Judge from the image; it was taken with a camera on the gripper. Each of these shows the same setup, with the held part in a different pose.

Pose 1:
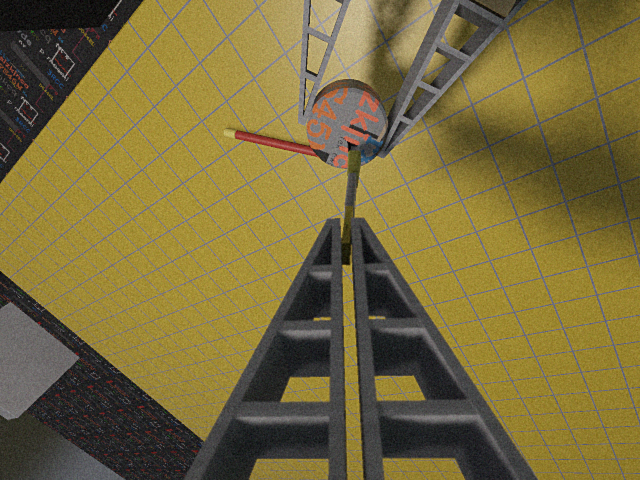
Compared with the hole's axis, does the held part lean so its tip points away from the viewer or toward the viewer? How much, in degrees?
4 degrees away
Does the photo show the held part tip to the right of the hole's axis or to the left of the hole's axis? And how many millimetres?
2.2 mm right
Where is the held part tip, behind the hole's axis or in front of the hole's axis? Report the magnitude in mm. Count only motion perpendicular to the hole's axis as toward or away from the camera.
1.0 mm behind
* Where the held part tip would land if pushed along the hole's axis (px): (355, 147)
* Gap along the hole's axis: 1.3 mm

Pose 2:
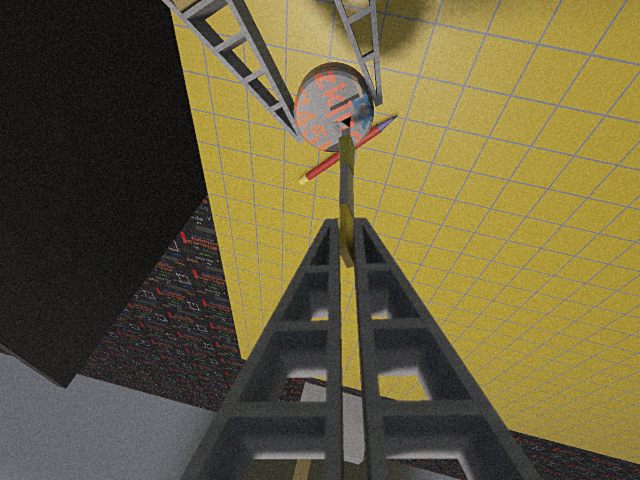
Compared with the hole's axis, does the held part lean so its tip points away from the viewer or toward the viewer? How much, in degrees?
1 degree toward
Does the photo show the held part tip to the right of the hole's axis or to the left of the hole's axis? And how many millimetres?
0.5 mm left
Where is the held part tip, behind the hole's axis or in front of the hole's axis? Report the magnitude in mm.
1.1 mm behind
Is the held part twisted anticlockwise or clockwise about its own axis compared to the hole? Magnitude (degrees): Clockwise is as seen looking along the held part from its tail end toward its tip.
5 degrees clockwise
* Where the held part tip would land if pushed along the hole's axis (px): (346, 123)
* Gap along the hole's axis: 9.2 mm

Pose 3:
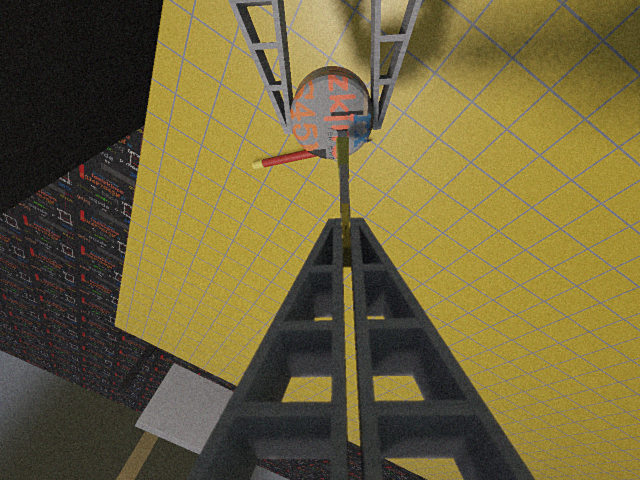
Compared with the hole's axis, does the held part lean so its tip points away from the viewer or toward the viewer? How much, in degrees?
0 degrees
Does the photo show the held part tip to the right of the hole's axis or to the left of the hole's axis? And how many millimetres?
0.0 mm
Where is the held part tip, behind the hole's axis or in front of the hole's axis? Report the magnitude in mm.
0.0 mm
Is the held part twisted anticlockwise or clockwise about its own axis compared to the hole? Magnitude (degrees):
0 degrees
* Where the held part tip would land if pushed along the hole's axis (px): (342, 132)
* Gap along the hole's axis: 0.1 mm
